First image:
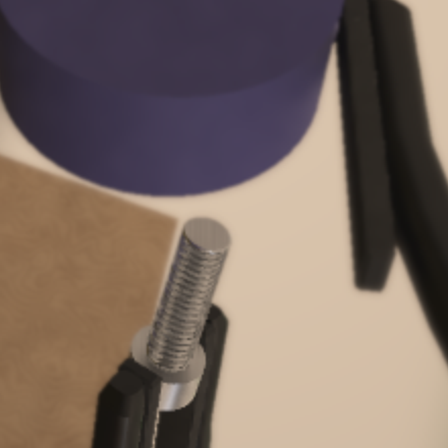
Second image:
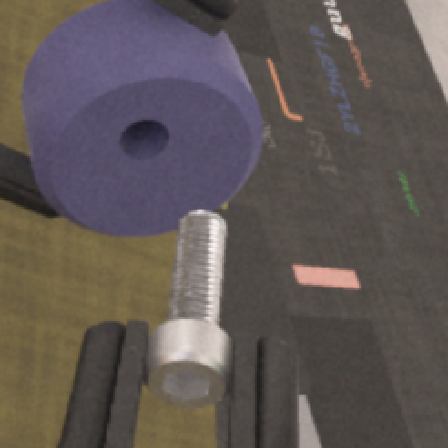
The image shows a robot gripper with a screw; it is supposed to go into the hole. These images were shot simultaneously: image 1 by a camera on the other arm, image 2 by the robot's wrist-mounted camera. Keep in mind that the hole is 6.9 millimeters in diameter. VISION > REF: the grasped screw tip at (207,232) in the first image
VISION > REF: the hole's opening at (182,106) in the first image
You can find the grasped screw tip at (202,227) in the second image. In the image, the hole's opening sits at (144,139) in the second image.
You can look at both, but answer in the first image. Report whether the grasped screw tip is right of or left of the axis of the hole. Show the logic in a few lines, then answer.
Leading end at (207,232), hole at (182,106)
Gap along the axis ≈ 21.6 mm
Pushed straight in, it lands at (227,108)
Its miss has a component of 44.9 px right
Scale that way ≈ 9.92 px/mm
Offset = 44.9 / 9.92 = 4.5 mm
So: Right

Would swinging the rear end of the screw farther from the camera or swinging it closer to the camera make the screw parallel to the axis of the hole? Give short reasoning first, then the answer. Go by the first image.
Leading end at (207,232)
20 mm back along its center line: (167,357)
If it were straight, that would be at (192,325)
The difference has a component of 38.7 px closer to the camera
At about 7.43 px/mm, that's 38.7 / 7.43 = 5.2 mm
Its rear end leans asin(5.2 / 20) = 15° that way, so its leading end points farther from the camera
So: Farther

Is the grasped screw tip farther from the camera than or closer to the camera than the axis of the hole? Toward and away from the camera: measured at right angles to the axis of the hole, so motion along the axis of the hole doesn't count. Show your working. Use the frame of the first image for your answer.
The first image: leading end at (207,232), hole at (182,106)
The second image: leading end at (202,227), hole at (144,139)
Let g be the gap along the axis, d the offset away from the first image's camera, and s the offset to the right in the first image
s ≈ 4.5 mm
In the first image it looks 13.8 mm out along the axis: 0.66 g - 0.75 d + 0.02 s = 13.8
In the second image it looks 12.0 mm out along the axis: 0.65 g + 0.54 d - 0.53 s = 12.0
Solving: g = 21.6 mm, d = 0.7 mm
So: Farther
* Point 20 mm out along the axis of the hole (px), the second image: (174,241)
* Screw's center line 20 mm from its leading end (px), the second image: (189,353)
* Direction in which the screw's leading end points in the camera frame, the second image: [0.07, -0.73, 0.68]
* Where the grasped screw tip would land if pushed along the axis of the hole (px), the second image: (166,117)
